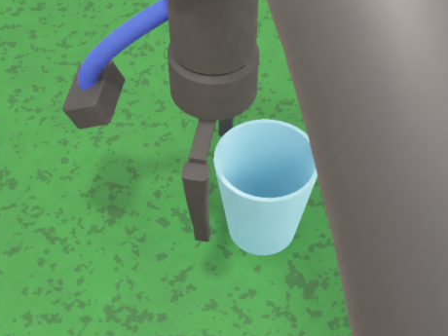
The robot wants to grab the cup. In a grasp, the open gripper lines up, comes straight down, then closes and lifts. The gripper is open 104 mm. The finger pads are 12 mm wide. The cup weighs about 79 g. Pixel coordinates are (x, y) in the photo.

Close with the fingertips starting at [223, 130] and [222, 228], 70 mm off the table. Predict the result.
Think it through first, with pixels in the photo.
Way in: clear.
The fingers overlap it by 29 mm from their tips.
They meet a corner or a slope.
That's too steep for friction to hold.
Answer: It slips out as the fingers close.
